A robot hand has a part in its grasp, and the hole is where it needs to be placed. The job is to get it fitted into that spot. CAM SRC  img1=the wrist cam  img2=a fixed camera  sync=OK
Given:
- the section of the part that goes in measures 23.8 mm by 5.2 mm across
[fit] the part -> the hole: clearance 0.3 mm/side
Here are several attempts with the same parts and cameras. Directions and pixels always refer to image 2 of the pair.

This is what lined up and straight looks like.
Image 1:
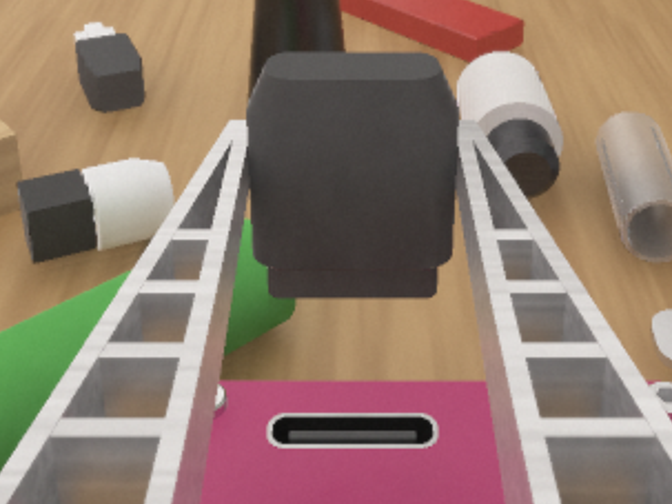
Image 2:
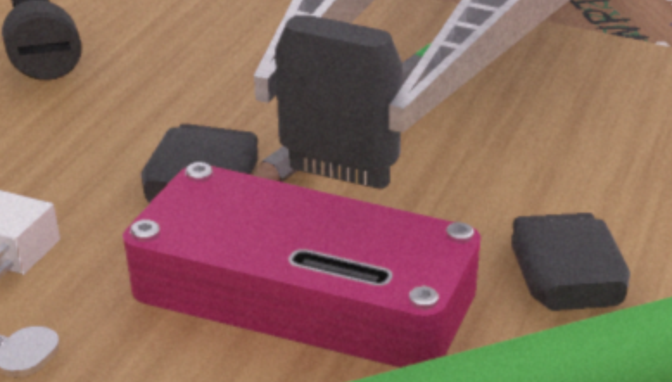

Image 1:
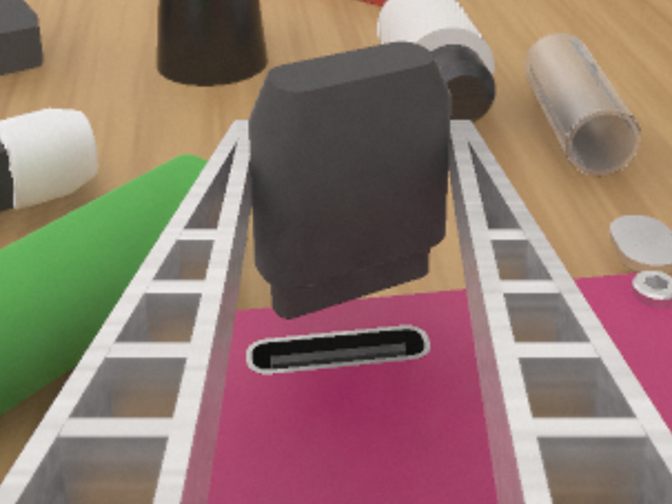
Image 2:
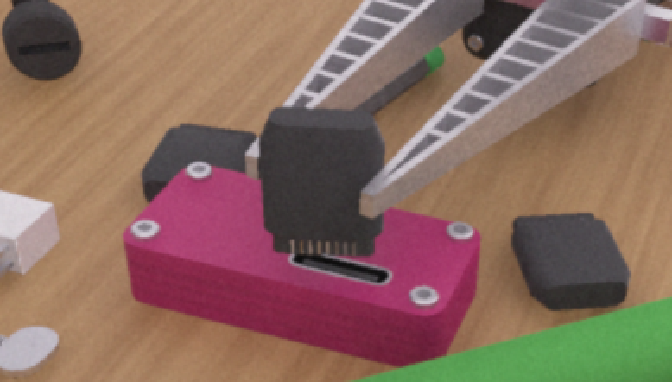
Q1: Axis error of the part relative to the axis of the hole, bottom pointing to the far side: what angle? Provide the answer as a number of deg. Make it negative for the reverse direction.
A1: 0
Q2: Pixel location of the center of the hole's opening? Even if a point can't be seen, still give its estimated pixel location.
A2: (340, 267)
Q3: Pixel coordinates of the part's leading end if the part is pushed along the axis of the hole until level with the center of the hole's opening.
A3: (324, 273)
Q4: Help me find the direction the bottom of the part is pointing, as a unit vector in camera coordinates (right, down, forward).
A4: [-0.08, 0.73, 0.67]

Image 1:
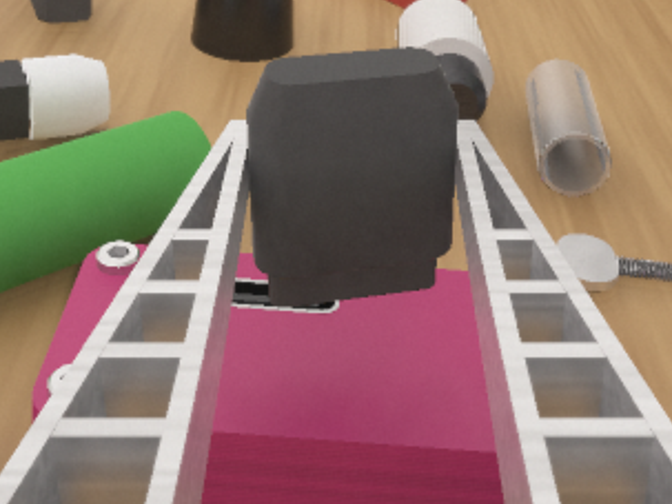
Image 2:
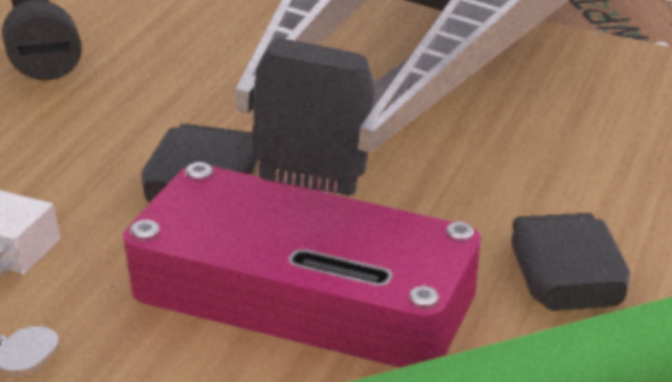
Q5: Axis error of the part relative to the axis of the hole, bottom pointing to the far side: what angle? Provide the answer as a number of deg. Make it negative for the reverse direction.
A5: 2
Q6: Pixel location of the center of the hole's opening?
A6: (340, 267)
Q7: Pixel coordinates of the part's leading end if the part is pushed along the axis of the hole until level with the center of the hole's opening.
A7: (309, 225)
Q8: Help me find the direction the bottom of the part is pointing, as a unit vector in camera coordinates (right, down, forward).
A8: [-0.18, 0.71, 0.68]
